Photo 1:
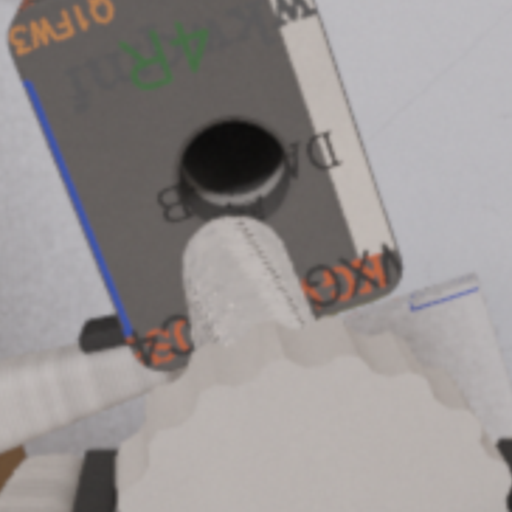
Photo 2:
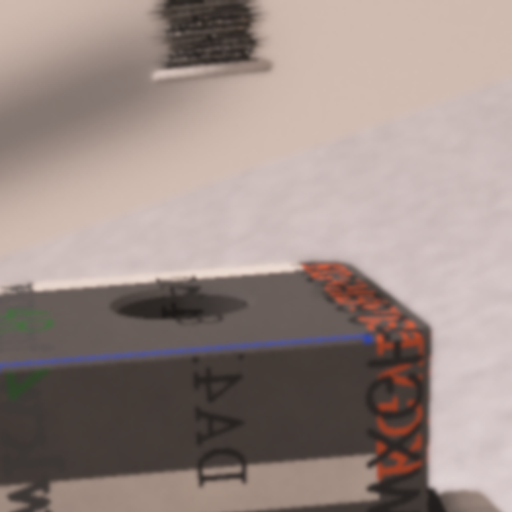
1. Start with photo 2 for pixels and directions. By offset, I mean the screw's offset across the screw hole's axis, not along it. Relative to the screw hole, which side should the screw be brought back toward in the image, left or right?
Left
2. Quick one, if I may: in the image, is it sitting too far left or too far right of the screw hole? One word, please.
right
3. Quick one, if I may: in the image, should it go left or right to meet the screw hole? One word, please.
left
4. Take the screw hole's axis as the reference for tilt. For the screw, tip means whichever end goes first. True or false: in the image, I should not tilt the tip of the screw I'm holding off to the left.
False
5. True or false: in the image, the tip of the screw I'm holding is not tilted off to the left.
True
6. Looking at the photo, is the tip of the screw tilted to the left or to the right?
To the right.
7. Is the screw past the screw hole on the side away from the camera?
No
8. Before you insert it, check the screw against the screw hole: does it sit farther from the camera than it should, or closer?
Closer
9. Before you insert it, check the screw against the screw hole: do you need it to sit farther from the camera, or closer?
Farther
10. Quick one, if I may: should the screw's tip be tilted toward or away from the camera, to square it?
Away
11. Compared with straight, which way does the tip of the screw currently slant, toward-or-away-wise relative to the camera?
Toward the camera
